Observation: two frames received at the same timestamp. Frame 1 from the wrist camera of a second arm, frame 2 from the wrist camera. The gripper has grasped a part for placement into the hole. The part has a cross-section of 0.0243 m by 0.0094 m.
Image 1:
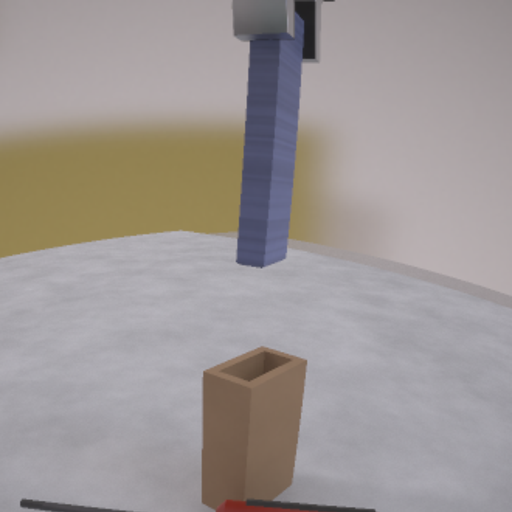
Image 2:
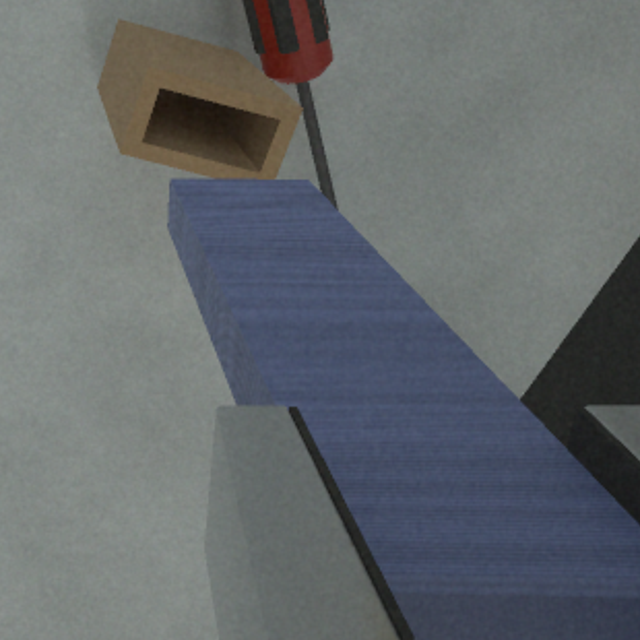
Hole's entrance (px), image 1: [257, 365]
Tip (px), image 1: [262, 262]
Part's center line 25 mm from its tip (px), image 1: [268, 190]
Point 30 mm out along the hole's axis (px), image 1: [262, 283]
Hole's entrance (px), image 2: [210, 131]
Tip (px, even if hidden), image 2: [236, 202]
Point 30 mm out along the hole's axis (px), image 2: [246, 181]
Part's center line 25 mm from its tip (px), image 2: [274, 261]
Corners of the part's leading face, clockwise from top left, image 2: [173, 181], [301, 182], [297, 222], [171, 221]
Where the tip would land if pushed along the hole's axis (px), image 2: [194, 137]
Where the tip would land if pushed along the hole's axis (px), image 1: [257, 361]
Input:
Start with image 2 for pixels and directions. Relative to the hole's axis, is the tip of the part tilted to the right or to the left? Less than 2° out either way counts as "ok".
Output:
ok
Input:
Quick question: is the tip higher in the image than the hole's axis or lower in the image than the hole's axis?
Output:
Lower
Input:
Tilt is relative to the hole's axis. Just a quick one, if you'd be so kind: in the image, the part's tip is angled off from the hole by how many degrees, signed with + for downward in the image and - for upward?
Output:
+2°
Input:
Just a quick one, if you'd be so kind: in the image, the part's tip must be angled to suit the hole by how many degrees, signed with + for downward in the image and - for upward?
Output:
-2°
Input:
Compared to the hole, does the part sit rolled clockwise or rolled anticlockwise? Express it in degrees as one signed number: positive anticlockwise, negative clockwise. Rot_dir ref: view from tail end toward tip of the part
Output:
15
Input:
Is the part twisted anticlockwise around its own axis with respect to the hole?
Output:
Yes
